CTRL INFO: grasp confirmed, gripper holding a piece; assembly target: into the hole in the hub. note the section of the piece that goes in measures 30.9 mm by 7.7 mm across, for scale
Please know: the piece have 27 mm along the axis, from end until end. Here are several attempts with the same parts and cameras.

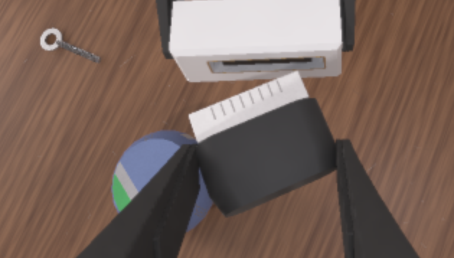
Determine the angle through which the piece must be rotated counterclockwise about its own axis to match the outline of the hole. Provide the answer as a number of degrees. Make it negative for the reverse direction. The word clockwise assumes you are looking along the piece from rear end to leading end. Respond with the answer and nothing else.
2
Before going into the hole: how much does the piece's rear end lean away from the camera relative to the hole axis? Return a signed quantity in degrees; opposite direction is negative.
2
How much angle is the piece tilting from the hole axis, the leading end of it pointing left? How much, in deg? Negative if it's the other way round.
22
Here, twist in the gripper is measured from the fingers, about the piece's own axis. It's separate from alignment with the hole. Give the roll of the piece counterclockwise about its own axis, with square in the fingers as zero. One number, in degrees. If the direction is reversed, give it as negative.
-1
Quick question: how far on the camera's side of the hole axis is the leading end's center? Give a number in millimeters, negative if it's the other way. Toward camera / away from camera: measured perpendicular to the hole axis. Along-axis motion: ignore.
-1
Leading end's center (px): [244, 95]
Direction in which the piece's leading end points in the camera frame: [-0.38, -0.83, 0.40]

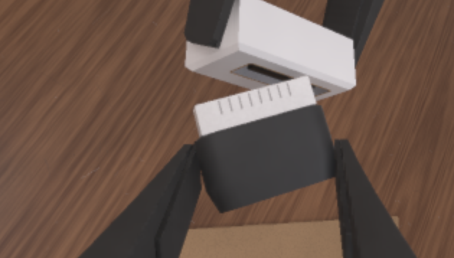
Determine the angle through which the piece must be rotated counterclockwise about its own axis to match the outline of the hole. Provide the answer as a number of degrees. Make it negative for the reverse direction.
-35
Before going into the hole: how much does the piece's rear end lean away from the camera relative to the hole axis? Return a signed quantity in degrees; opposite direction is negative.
12
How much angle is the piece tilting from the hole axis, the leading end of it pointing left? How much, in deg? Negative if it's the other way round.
16
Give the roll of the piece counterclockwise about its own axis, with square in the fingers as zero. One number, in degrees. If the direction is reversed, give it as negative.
-14
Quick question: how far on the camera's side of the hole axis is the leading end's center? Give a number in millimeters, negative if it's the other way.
9
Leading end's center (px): [250, 92]
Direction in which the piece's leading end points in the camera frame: [-0.29, -0.92, 0.28]

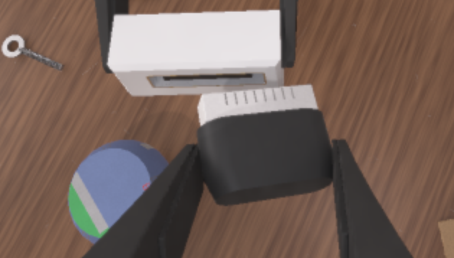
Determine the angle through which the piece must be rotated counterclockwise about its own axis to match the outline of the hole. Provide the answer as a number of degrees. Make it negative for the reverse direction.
18
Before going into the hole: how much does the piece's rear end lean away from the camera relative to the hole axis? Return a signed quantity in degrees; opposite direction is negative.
-6
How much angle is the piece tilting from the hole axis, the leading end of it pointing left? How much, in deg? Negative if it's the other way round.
12
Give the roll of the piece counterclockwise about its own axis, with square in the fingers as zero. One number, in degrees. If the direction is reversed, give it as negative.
-18
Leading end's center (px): [255, 95]
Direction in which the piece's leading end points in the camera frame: [-0.23, -0.80, 0.56]

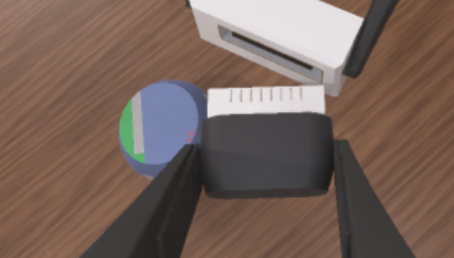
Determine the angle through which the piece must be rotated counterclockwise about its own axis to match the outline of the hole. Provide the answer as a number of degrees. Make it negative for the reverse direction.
-1
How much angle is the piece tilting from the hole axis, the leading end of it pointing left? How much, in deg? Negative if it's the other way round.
27
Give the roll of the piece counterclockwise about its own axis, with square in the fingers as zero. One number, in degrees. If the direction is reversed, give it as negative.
0
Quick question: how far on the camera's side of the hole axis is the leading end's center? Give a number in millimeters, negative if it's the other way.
-2
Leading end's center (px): [267, 91]
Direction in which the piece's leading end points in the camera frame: [-0.02, -0.87, 0.50]
